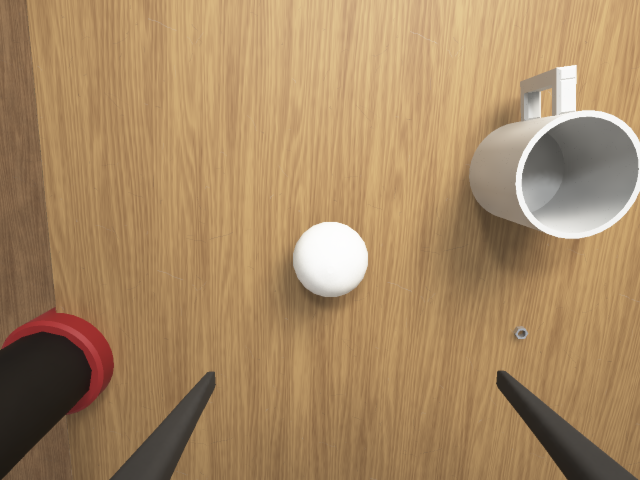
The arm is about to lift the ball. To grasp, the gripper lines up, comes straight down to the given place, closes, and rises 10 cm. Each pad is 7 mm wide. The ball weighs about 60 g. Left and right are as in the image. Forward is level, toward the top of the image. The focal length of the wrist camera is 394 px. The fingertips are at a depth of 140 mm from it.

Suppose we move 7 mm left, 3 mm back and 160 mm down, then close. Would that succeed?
Yes
